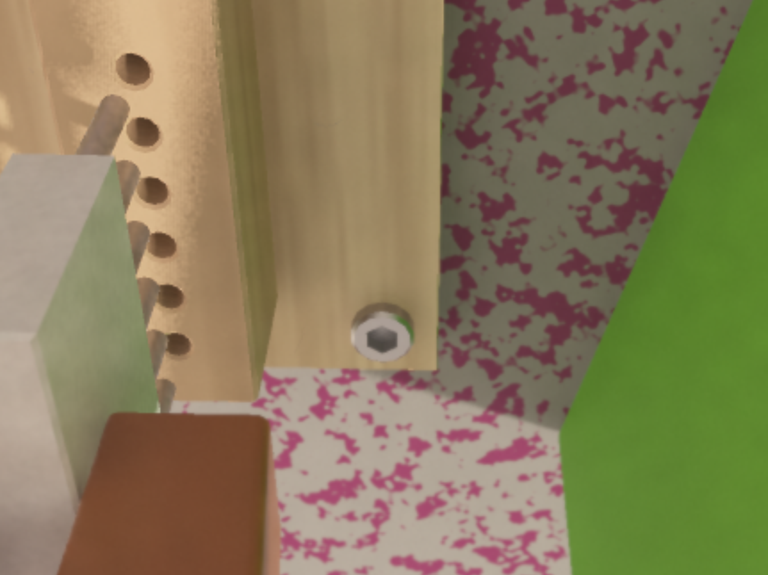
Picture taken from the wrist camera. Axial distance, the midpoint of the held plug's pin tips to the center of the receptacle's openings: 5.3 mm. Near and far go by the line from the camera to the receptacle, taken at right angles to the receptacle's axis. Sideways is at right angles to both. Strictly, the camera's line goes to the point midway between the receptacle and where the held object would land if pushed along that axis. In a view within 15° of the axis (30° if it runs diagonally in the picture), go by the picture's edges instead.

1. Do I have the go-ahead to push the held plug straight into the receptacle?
Yes. It's lined up and straight, so guide it straight in.
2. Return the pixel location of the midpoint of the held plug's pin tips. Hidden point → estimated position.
[141, 260]
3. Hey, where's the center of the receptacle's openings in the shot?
[155, 220]
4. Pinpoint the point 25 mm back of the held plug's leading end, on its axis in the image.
[56, 499]
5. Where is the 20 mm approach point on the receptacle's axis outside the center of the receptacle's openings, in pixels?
[97, 385]
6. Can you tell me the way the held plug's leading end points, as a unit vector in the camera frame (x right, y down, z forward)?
[0.01, -0.64, 0.77]
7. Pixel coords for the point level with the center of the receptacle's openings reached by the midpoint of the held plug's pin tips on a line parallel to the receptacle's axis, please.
[155, 221]
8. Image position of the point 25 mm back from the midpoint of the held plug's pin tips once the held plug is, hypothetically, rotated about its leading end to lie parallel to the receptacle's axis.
[57, 499]
